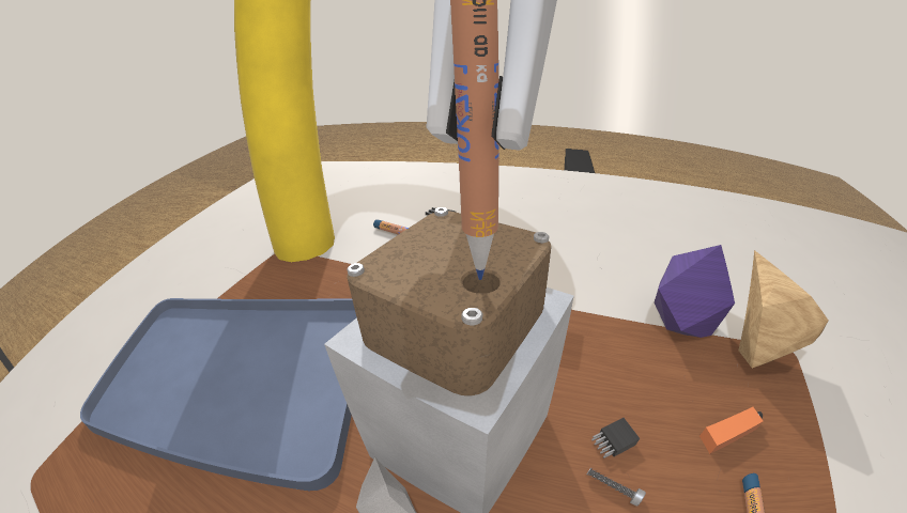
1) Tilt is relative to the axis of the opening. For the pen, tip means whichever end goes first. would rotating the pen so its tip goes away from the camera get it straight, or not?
no
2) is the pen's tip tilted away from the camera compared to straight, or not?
yes
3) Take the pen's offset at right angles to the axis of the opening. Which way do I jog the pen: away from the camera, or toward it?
away
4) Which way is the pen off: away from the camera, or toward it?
toward
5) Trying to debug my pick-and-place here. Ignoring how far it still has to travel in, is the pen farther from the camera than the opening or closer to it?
Closer
